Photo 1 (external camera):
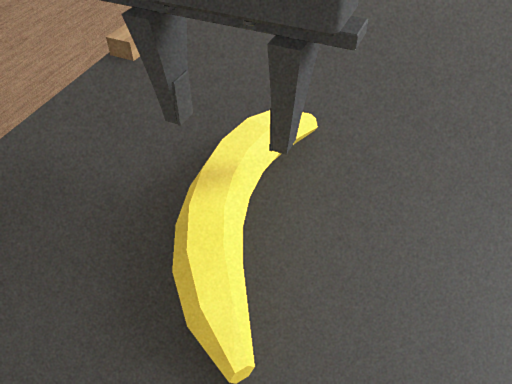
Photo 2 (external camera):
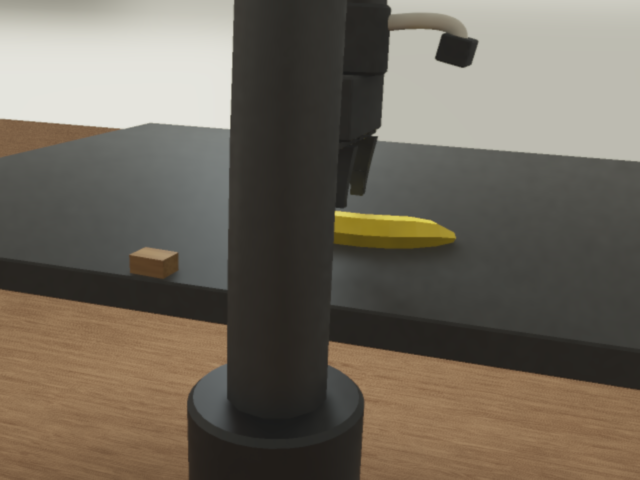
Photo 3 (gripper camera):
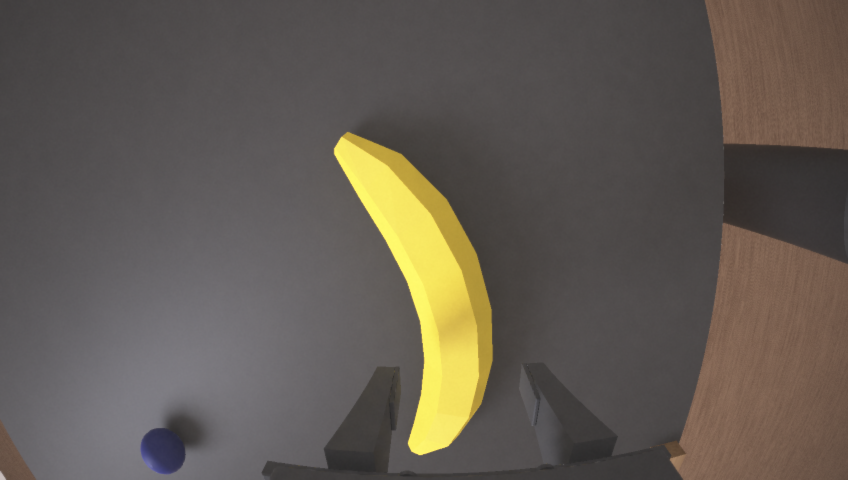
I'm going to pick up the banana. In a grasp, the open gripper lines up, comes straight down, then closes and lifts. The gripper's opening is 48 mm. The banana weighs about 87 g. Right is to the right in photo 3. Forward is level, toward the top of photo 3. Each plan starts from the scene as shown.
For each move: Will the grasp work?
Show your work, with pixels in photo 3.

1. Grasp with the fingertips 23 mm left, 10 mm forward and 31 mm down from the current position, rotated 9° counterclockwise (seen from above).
Open fingertips: [356, 329] and [458, 315]
Their height above the table: 10 mm
Way in: a finger hits the banana at [460, 328].
Answer: No

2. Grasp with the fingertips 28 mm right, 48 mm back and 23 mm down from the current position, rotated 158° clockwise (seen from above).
Open fingertips: [465, 444] and [552, 412]
Their height above the table: 19 mm
Way in: a finger hits the banana at [448, 445].
Answer: No
